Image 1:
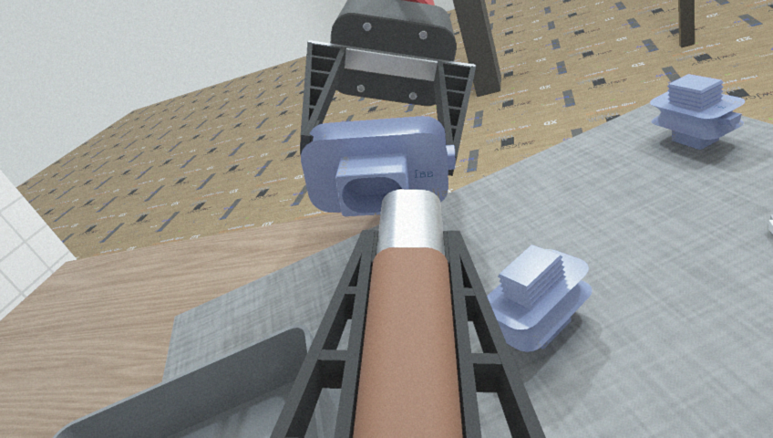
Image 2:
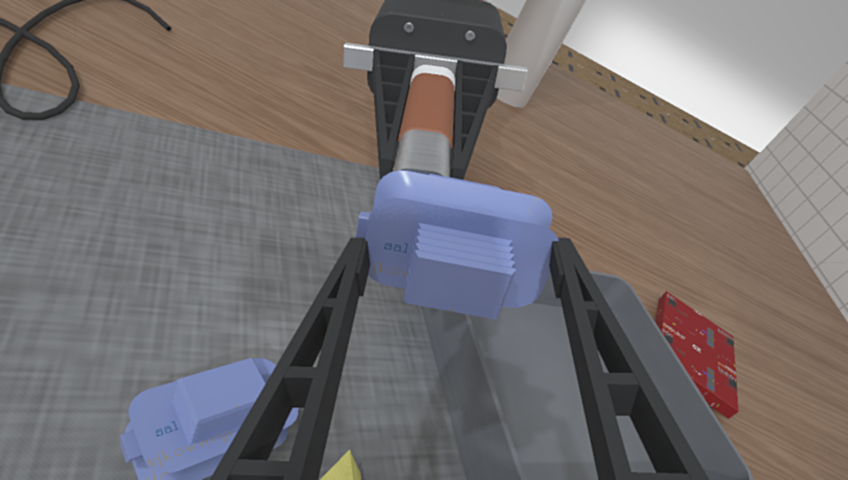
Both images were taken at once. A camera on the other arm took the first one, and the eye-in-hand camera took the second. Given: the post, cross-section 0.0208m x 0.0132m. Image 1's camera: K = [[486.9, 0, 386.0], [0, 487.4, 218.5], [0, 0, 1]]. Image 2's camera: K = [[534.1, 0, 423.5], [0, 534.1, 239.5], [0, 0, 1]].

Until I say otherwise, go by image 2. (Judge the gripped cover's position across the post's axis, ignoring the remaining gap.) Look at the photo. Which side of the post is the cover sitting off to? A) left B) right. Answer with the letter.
B

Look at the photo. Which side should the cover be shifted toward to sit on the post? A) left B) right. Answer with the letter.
A

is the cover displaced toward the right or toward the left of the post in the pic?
toward the right

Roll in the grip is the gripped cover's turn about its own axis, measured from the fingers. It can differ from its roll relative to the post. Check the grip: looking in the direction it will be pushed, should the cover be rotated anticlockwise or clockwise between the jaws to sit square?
It should be rotated anticlockwise between the jaws.

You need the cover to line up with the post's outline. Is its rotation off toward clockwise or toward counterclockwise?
It's off toward clockwise.

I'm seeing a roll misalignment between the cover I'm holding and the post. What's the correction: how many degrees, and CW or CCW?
4° CCW

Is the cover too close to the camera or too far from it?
Too far
